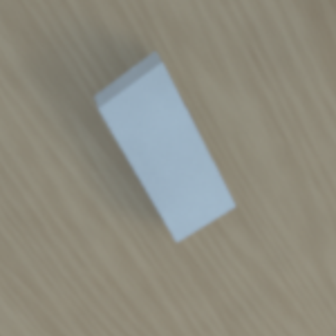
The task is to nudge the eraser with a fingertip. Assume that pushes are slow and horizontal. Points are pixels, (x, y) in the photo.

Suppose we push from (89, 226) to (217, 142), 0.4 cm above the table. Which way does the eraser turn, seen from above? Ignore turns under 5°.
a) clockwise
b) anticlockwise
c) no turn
b
